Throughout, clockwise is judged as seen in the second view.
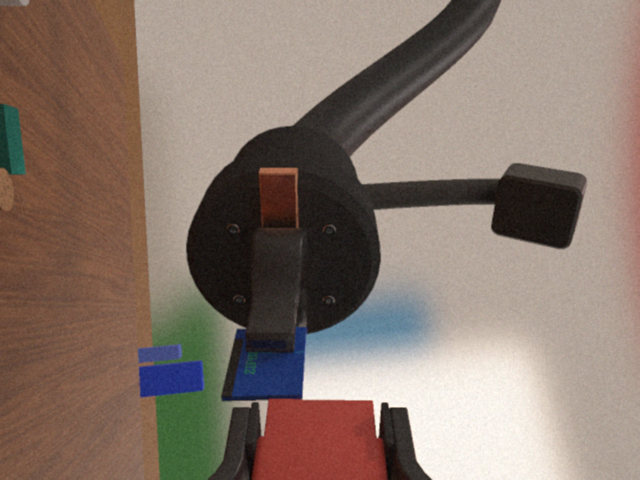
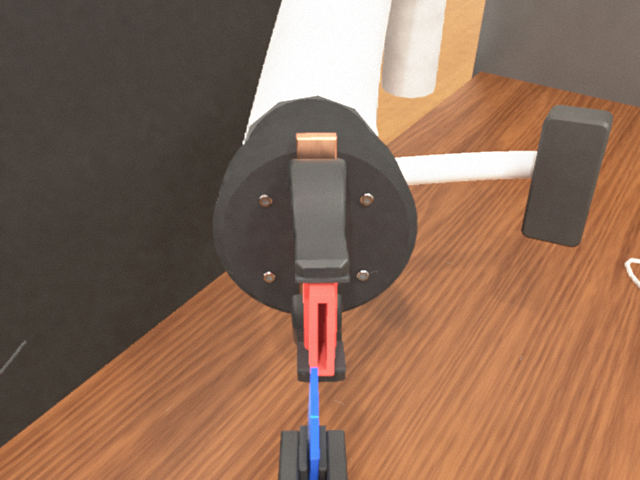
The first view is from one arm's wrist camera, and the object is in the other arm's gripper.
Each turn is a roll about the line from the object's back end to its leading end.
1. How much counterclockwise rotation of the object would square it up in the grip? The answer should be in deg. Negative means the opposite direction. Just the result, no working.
3

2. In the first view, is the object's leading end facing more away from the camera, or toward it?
Toward

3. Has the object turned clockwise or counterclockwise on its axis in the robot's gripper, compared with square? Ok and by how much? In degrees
Clockwise, 3°
